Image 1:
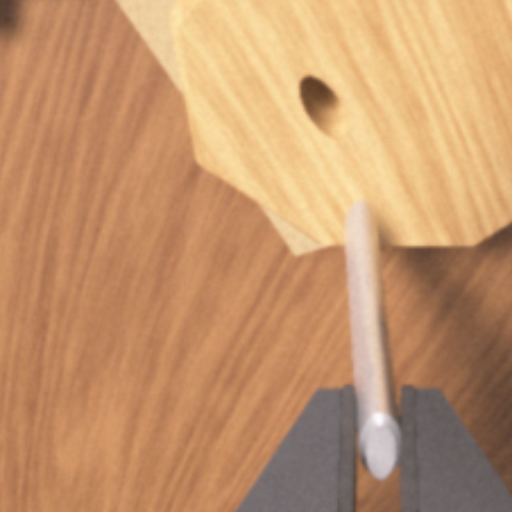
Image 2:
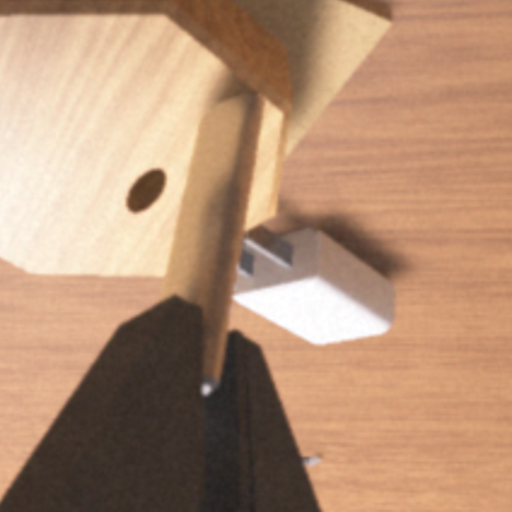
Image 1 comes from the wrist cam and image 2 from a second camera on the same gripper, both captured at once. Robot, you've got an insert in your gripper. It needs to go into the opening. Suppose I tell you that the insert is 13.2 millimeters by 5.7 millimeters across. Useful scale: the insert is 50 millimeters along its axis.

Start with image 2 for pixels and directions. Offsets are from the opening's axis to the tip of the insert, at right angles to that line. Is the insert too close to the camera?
Yes.
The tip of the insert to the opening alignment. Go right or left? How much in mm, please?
left, 14.1 mm
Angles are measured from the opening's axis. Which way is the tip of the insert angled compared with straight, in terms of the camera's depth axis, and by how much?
Toward the camera, 3°
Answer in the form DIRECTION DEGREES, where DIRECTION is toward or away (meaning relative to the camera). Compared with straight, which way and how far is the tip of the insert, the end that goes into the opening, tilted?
toward 3
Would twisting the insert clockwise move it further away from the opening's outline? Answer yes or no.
Yes
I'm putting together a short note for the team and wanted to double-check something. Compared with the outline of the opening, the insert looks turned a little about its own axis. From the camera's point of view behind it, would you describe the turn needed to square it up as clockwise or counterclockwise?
Counterclockwise
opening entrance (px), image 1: (324, 108)
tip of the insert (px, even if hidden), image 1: (360, 228)
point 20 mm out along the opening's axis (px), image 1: (315, 191)
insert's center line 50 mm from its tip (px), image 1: (381, 451)
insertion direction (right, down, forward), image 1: [0.01, -0.82, 0.57]
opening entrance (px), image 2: (146, 191)
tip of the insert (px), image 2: (232, 110)
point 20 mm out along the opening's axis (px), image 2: (141, 283)
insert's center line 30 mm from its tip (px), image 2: (202, 264)
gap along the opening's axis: 1.0 mm
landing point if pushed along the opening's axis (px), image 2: (231, 106)
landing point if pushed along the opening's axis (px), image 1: (360, 225)
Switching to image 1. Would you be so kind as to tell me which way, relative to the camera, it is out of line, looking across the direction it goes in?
Away from the camera
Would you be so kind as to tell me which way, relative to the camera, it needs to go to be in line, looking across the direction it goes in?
Toward the camera
